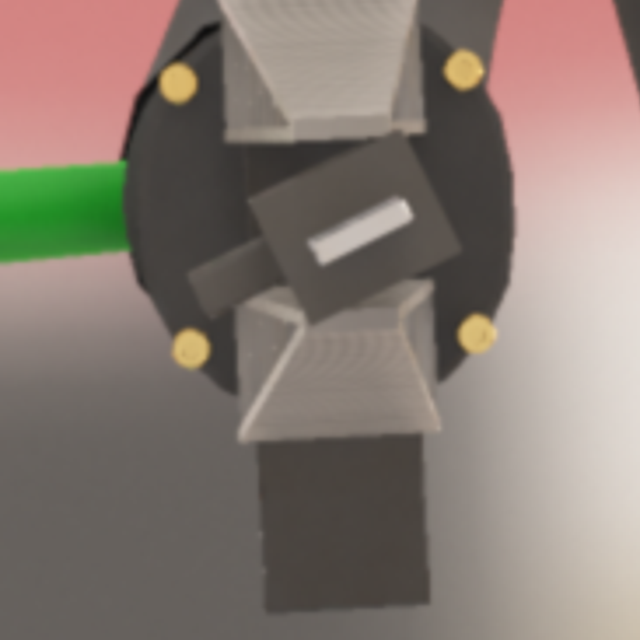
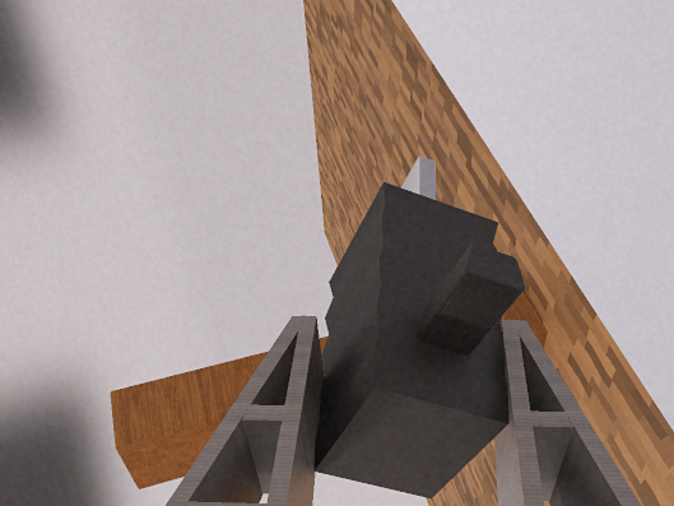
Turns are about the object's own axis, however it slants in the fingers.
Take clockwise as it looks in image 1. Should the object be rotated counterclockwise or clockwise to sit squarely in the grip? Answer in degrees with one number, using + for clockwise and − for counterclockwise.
24
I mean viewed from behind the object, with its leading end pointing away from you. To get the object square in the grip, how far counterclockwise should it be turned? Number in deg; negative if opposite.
24
